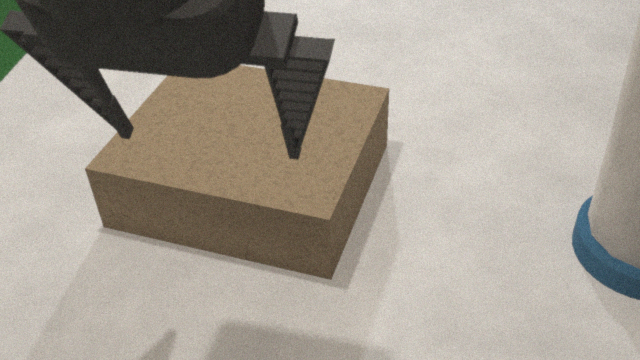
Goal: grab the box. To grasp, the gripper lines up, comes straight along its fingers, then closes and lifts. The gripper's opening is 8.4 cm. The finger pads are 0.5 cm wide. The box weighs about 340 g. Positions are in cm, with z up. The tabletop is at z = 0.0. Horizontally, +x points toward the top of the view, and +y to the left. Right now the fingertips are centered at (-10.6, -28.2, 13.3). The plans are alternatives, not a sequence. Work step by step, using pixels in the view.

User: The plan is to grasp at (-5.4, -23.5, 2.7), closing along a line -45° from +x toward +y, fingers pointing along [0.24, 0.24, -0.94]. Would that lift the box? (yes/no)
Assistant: Open fingertips: (113, 257) and (217, 191)
Their height above the table: 2.7 cm
Way in: a finger hits the box at (230, 166).
Answer: no

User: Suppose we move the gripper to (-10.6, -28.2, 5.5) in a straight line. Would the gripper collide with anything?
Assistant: Path of the gripper's tip: (209, 143) to (227, 250)
Height above the table: 13.3 cm to 5.5 cm
Nothing is in the way.
Answer: No
